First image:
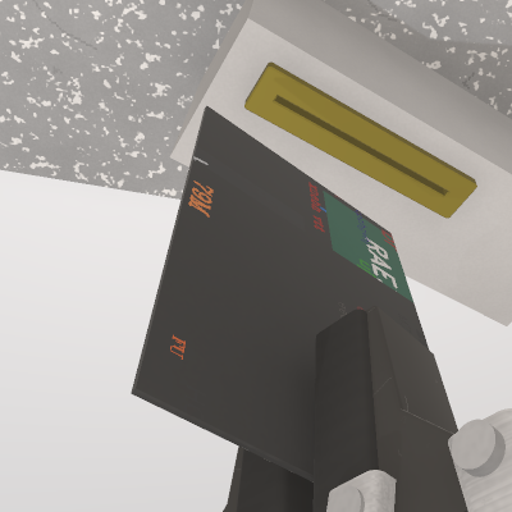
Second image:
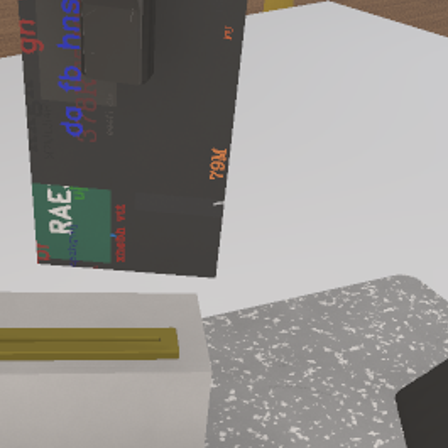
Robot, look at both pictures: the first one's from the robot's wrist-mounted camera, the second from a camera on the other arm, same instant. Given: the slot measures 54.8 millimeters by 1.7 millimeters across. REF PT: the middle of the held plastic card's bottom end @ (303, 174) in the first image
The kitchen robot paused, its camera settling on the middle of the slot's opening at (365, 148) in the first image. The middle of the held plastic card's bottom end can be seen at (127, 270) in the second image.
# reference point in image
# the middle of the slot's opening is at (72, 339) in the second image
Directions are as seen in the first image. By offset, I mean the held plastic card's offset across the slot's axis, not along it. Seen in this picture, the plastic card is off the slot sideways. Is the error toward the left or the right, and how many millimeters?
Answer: Toward the left, 15 mm
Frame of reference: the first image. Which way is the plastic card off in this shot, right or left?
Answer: It's off to the left.
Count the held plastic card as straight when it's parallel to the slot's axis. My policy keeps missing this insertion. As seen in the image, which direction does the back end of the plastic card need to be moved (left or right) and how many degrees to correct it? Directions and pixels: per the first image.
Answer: Left, 5 degrees
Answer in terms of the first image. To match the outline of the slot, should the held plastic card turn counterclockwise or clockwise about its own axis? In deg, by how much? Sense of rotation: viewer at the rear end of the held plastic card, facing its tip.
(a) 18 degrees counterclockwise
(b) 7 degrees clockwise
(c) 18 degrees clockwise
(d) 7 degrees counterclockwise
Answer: d
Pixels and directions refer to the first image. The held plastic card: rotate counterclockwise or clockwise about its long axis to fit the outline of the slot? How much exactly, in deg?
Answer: 7 degrees counterclockwise
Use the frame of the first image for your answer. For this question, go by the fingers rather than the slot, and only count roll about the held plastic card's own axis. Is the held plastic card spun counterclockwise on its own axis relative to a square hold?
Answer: Yes
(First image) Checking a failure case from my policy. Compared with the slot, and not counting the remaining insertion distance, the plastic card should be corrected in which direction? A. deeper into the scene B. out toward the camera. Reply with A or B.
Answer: A
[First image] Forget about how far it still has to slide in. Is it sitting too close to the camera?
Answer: Yes
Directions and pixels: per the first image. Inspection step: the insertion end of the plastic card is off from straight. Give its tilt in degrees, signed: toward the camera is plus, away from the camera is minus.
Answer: -6°
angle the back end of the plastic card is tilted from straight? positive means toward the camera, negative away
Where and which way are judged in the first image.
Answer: +6°
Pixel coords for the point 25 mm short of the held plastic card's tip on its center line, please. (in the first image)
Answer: (309, 228)
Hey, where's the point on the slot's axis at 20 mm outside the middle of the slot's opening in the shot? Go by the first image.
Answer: (369, 189)
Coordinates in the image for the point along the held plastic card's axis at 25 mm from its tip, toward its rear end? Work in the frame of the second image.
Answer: (128, 202)
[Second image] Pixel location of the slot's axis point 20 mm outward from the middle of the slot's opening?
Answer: (71, 285)
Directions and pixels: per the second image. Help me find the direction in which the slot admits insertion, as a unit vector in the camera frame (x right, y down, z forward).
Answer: [-0.10, 0.81, 0.57]
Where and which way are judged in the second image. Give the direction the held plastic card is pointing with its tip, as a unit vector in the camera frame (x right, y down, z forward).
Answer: [-0.11, 0.73, 0.68]
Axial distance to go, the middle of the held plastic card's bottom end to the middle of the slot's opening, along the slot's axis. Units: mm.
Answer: 24 mm
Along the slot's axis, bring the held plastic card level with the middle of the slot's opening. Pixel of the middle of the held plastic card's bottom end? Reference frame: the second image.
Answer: (125, 334)
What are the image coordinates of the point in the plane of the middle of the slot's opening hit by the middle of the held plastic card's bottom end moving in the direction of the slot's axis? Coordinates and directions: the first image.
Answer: (306, 126)
